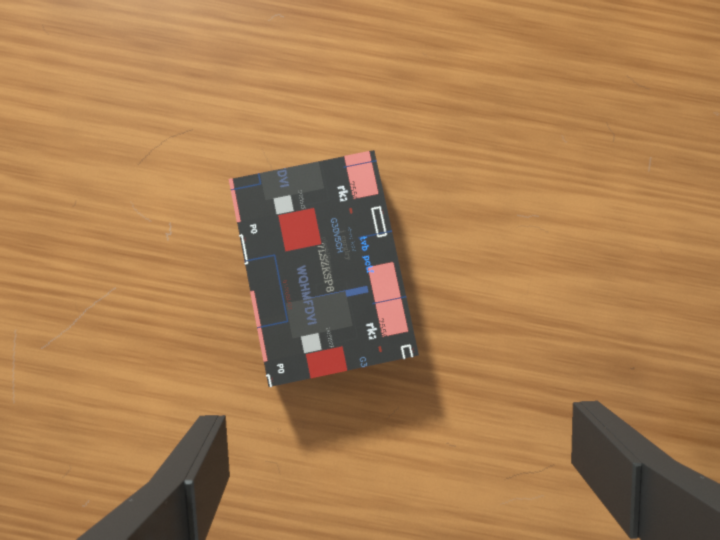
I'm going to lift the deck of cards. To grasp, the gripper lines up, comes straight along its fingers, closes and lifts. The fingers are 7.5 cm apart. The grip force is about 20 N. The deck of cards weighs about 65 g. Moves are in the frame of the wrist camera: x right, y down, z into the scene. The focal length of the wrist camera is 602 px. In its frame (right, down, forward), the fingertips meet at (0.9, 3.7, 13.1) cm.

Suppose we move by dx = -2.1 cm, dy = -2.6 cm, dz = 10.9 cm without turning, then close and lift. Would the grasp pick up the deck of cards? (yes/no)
yes
